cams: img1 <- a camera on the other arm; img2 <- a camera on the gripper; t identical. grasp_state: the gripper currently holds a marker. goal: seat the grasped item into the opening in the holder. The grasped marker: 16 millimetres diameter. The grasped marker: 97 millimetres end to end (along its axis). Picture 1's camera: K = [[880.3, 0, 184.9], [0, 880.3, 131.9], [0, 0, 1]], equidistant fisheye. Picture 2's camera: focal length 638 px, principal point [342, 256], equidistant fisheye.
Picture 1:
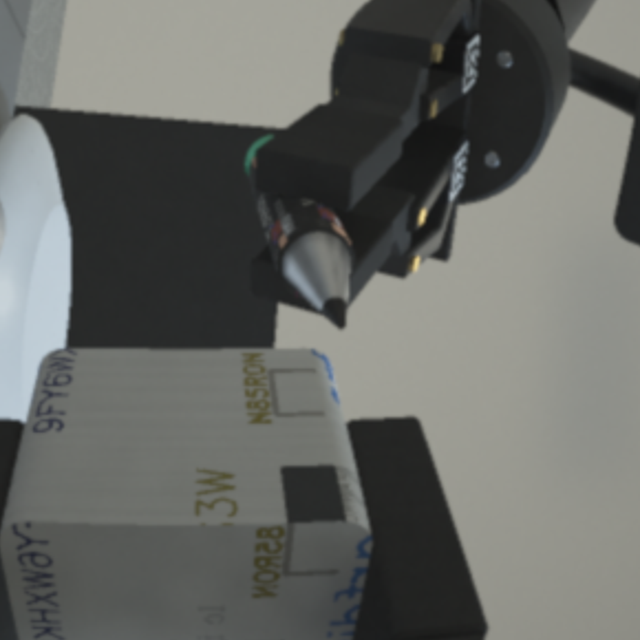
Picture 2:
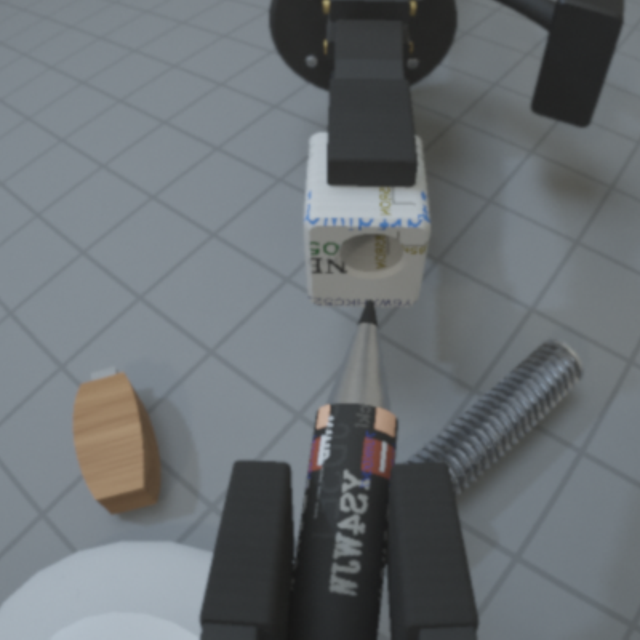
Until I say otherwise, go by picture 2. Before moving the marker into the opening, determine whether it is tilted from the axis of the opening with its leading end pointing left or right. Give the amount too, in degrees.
6° right
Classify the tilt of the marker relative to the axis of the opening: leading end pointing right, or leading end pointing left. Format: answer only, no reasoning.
Right
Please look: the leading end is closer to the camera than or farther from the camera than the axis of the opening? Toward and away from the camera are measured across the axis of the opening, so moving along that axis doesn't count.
Closer
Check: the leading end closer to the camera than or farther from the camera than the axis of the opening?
Closer
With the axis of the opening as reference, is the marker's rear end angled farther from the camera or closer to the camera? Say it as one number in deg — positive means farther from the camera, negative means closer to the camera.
1
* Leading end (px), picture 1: [341, 325]
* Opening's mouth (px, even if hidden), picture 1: [225, 427]
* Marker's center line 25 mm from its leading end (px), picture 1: [317, 267]
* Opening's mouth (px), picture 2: [371, 257]
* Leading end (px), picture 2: [370, 301]
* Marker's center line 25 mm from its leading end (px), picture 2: [358, 410]
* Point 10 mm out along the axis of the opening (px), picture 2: [372, 288]
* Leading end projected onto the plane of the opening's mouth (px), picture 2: [368, 203]
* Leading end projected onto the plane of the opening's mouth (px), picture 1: [370, 431]
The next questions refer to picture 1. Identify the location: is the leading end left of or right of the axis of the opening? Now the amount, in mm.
20.5 mm right
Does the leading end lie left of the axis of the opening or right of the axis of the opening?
Right
